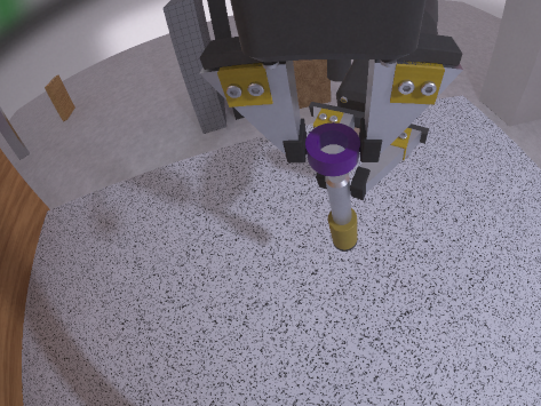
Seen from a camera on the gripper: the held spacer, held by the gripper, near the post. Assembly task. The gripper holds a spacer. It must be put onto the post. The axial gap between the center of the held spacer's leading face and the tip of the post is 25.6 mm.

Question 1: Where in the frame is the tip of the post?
(337,175)
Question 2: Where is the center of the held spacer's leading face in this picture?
(333,155)
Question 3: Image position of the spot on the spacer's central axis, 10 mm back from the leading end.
(332,141)
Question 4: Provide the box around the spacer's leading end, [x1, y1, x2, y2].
[307, 136, 358, 176]
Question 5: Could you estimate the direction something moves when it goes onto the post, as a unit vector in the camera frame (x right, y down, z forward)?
[0.08, 0.52, 0.85]
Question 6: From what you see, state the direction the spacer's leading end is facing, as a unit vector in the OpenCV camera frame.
[0.01, 0.53, 0.85]
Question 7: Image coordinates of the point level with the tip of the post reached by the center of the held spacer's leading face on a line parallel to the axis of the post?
(336,184)
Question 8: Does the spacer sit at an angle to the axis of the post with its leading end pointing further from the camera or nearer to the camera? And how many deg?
0 degrees
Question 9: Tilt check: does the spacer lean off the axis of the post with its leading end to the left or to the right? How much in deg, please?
Left, 4 degrees
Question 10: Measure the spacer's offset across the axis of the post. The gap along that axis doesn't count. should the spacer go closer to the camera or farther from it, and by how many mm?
farther from the camera, 5.4 mm
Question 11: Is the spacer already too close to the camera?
Yes
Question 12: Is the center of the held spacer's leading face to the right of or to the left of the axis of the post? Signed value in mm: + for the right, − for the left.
-0.6
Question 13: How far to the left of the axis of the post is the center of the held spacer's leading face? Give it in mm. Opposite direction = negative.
0.6
